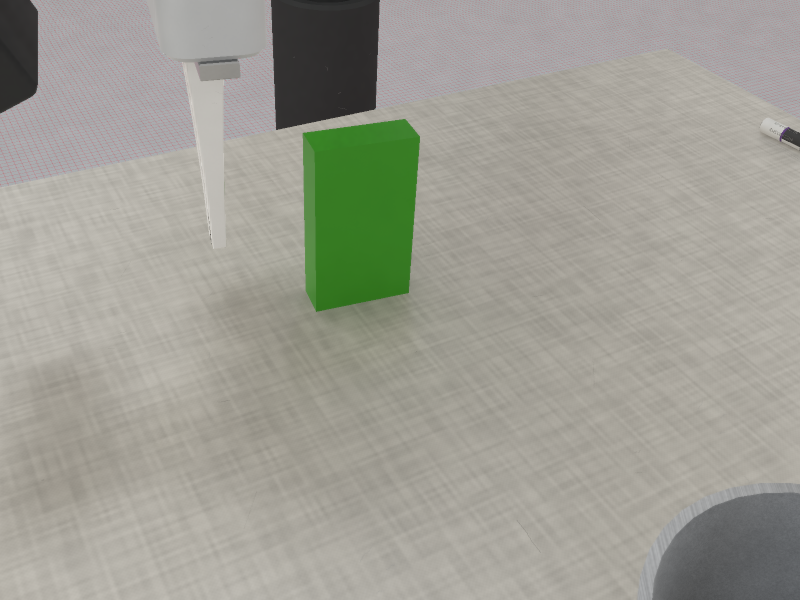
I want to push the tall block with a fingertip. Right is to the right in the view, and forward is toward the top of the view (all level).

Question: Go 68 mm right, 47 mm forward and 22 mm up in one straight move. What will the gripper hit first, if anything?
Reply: The tall block
